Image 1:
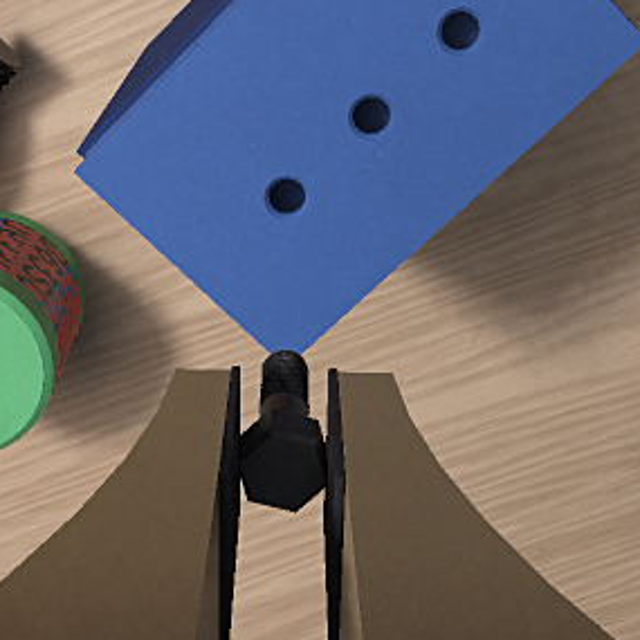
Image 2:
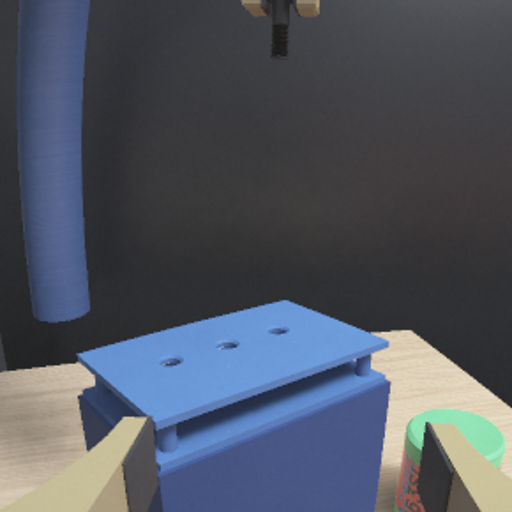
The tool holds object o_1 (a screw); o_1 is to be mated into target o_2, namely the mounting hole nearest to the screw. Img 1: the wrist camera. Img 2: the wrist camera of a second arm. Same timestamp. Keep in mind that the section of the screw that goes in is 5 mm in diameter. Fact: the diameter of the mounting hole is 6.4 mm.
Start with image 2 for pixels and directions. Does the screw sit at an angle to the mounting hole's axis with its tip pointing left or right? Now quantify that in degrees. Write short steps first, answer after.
Tip at [279, 58]
10 mm back along its center line: [280, 25]
If it were straight, that would be at [280, 25]
The difference has a component of 0.1 px right
At about 3.59 px/mm, that's 0.1 / 3.59 = 0.0 mm
Its back end leans asin(0.0 / 10) = 0° that way
Final answer: 0°
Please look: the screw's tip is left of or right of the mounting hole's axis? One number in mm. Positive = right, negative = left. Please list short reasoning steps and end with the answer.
Tip at [279, 58], mounting hole at [277, 329]
Gap along the axis ≈ 85.2 mm
Pushed straight in, it lands at [274, 336]
Its miss has a component of 2.8 px left
Scale that way ≈ 3.11 px/mm
Offset = 2.8 / 3.11 = 0.9 mm
Final answer: -0.9
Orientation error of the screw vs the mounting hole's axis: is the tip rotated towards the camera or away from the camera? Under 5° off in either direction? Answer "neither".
neither
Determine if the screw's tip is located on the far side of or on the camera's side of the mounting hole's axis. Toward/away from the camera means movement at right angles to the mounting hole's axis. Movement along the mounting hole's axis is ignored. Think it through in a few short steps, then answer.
Image 2: tip at [279, 58], mounting hole at [277, 329]
Image 1: tip at [285, 370], mounting hole at [287, 198]
Let g be the gap along the axis, d the offset away from image 2's camera, and s the offset to the right in image 2
s ≈ -0.9 mm
In image 2 it looks 77.4 mm out along the axis: 0.93 g + 0.36 d = 77.4
In image 1 it looks 18.0 mm out along the axis: 0.28 g + 0.95 d + 0.11 s = 18.0
Solving: g = 85.6 mm, d = -6.2 mm
Final answer: Camera's side
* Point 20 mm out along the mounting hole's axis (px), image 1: [286, 234]
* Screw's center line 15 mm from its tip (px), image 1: [283, 438]
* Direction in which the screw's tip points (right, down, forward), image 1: [0.01, -0.38, 0.93]
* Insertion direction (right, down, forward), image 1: [0.01, -0.36, 0.93]
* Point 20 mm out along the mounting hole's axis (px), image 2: [278, 270]
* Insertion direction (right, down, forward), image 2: [-0.02, 0.89, 0.45]
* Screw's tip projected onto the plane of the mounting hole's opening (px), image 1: [289, 162]
